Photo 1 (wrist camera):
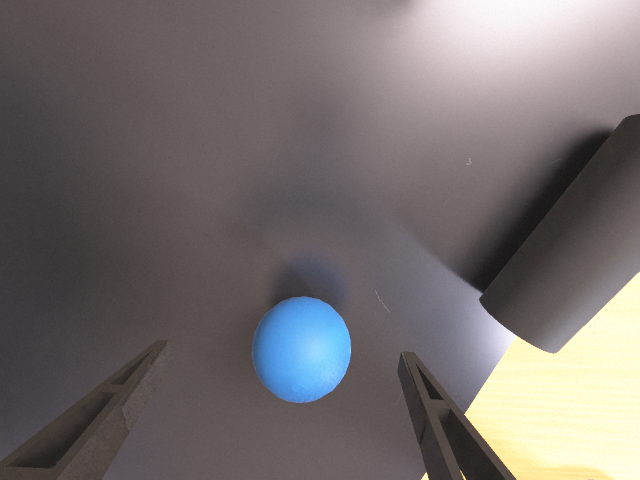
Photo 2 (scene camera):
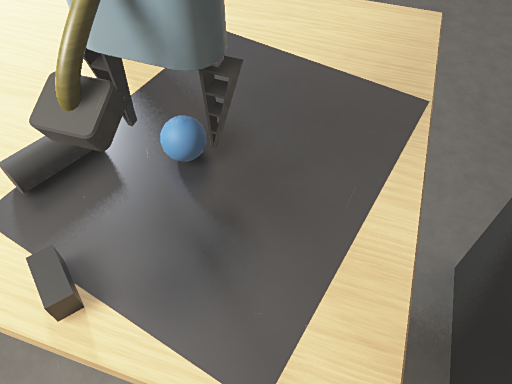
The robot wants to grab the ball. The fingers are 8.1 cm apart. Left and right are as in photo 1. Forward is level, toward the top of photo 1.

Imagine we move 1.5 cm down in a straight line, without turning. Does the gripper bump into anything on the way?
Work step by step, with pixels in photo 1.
Path of the gripper's tip: (285, 356) to (290, 327)
Height above the table: 5.2 cm to 3.6 cm
Nothing is in the way.
Answer: No.
